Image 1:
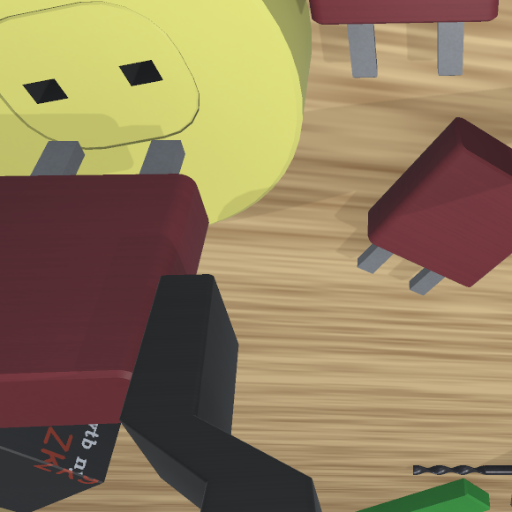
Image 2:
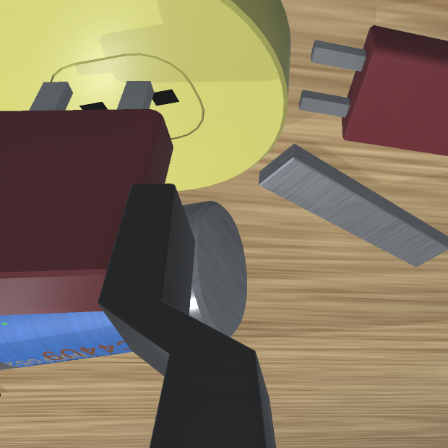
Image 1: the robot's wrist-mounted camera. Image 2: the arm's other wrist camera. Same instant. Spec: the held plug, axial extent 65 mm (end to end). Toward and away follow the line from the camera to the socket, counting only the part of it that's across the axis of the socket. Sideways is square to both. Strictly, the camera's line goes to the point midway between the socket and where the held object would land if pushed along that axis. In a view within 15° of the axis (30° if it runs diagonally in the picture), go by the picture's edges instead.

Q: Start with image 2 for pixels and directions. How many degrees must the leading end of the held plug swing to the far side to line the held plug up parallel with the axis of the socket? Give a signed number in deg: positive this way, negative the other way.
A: 0
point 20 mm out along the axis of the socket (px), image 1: [63, 140]
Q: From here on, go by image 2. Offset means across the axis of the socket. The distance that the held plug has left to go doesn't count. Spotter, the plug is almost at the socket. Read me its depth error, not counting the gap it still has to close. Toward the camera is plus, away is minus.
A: +9.1 mm
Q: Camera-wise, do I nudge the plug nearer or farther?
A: farther
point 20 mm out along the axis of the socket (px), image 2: [113, 151]
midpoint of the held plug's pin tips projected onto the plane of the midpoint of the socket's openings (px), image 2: [106, 71]
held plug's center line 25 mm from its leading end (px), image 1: [85, 226]
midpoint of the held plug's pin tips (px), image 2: [100, 85]
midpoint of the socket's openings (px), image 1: [93, 82]
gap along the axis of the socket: 6.5 mm
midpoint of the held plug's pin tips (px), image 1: [118, 146]
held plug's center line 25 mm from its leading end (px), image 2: [73, 151]
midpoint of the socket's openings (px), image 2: [129, 103]
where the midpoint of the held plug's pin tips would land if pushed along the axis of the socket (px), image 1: [126, 128]
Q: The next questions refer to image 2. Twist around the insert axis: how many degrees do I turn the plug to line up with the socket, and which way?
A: 12°, counterclockwise
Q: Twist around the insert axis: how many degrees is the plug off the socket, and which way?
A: 12°, clockwise
